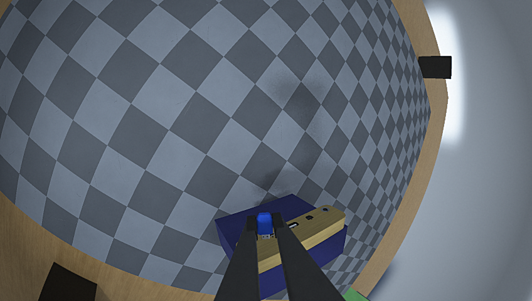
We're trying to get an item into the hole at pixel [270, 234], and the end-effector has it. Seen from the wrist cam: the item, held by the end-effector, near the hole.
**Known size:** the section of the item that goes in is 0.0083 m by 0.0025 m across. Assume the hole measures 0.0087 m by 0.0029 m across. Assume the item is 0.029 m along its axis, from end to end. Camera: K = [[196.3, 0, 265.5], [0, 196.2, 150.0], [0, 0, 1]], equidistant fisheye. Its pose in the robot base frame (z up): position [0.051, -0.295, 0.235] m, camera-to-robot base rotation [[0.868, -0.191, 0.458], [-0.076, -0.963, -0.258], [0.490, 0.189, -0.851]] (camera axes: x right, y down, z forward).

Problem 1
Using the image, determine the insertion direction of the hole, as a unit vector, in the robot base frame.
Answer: [0.00, -1.00, 0.00]

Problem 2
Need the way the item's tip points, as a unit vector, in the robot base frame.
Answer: [-0.02, -1.00, -0.03]

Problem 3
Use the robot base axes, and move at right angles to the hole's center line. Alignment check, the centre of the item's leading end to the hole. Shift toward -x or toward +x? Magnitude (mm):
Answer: +x, 14.2 mm
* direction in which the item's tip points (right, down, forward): [0.04, 0.96, 0.28]

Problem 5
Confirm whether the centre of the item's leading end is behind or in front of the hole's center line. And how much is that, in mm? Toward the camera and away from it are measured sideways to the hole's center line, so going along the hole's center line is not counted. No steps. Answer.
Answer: in front, 21.0 mm
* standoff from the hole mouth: 13.5 mm
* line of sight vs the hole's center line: 50 deg
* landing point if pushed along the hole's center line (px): (266, 248)

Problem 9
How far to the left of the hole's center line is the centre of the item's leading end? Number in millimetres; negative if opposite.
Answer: 5.4

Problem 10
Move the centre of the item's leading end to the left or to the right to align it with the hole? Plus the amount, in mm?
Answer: right, 5.4 mm

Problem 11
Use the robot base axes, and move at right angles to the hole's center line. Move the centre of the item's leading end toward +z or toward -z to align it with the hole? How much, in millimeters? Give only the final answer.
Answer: -z, 16.4 mm
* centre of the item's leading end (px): (265, 238)

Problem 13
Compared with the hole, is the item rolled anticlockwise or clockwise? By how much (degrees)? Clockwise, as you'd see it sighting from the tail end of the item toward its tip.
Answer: Can't tell exactly from this view: probably between 38 deg clockwise and 10 deg anticlockwise. I'd look again from closer, or from another side.
